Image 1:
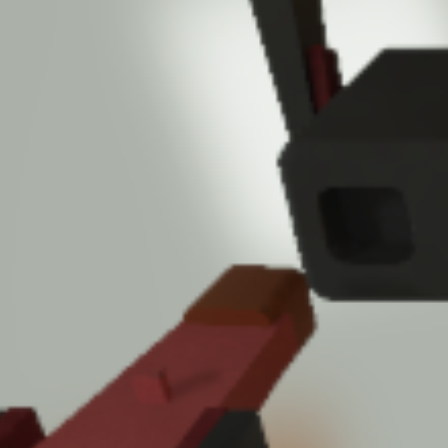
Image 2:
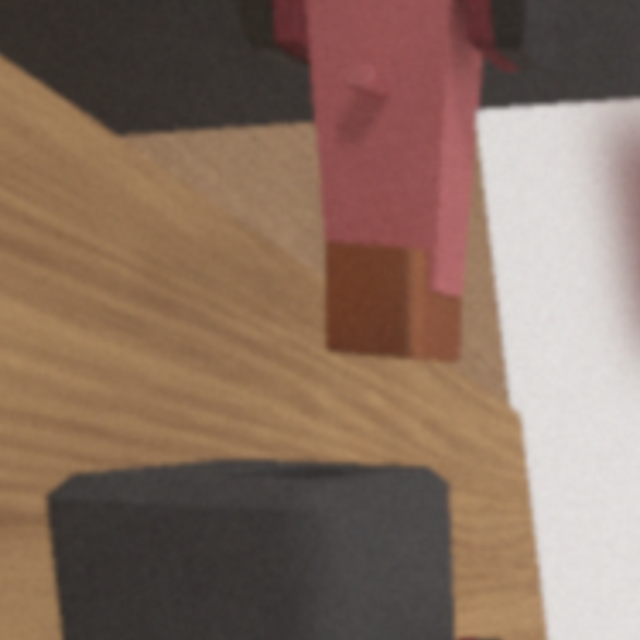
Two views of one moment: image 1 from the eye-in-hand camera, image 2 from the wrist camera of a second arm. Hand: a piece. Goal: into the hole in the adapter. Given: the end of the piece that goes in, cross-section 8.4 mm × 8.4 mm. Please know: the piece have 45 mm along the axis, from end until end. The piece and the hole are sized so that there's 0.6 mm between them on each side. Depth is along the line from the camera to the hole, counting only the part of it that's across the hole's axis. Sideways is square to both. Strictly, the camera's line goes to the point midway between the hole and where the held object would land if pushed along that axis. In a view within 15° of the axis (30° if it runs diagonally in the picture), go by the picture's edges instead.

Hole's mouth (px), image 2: (294, 471)

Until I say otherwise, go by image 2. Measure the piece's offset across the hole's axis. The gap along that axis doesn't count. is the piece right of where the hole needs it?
yes

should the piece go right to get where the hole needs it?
no

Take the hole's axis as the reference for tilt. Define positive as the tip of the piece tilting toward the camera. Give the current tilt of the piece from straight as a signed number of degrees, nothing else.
-1.9
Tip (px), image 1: (273, 299)
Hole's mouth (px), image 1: (367, 227)
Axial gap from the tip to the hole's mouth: 9.8 mm
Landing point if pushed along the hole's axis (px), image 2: (401, 471)
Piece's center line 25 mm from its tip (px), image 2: (397, 46)

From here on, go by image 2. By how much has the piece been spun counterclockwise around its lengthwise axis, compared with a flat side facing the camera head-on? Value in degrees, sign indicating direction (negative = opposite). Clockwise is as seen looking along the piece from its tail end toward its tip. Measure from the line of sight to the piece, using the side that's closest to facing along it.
-32.2
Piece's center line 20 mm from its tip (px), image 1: (171, 416)

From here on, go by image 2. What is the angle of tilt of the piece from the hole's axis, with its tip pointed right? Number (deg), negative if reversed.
-2.7
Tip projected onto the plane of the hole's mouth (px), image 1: (307, 254)
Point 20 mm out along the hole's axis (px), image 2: (278, 225)
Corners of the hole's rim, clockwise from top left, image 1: (315, 187), (403, 187), (417, 264), (332, 264)
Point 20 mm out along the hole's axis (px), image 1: (302, 322)
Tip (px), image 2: (396, 357)

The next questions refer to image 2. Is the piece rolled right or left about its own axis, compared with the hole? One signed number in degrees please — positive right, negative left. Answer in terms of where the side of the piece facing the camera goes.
-0.6

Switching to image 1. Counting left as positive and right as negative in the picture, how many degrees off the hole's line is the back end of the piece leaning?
2.6°

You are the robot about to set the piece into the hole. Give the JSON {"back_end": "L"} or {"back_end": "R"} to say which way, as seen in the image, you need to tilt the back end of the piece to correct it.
{"back_end": "R"}
